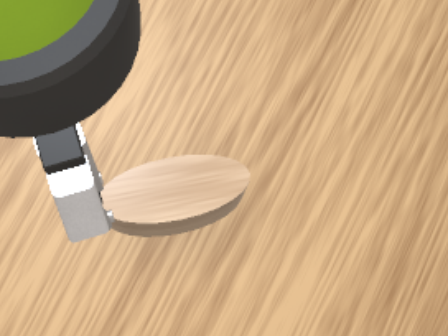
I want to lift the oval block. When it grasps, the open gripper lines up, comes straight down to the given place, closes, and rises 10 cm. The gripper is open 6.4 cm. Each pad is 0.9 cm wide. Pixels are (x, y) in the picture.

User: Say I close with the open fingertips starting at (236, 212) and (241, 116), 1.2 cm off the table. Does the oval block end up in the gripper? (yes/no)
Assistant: no
